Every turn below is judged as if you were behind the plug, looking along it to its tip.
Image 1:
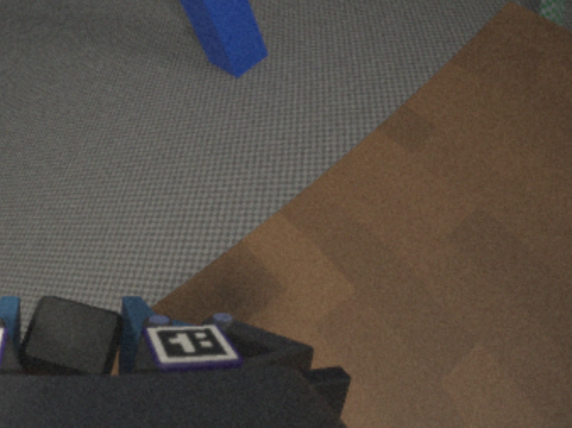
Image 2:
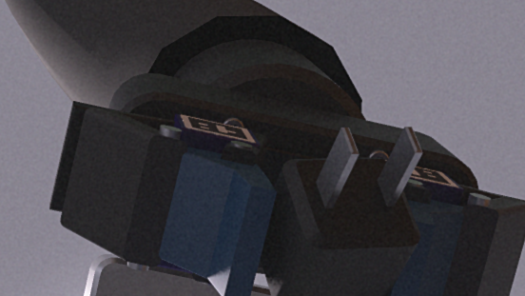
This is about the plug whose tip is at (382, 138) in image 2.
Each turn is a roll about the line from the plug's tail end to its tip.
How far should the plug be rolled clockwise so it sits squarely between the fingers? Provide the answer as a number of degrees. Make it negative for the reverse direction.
-17
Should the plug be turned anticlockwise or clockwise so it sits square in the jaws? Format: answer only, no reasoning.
Anticlockwise
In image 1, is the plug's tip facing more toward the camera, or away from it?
Away
